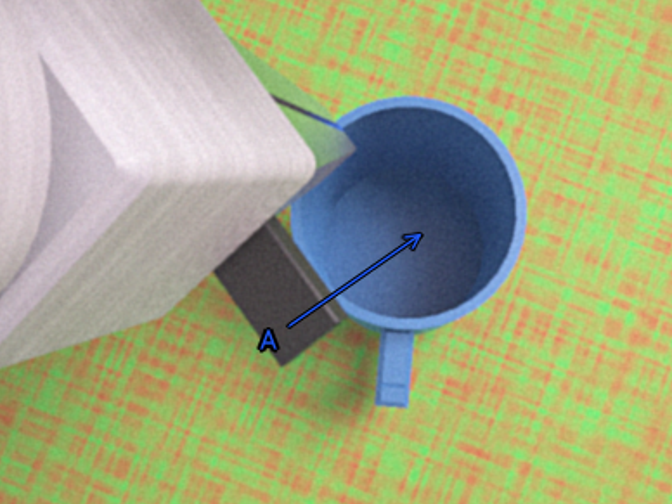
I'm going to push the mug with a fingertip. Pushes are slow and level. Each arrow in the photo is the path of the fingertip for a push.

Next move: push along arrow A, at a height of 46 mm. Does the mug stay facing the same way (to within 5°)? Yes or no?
Yes
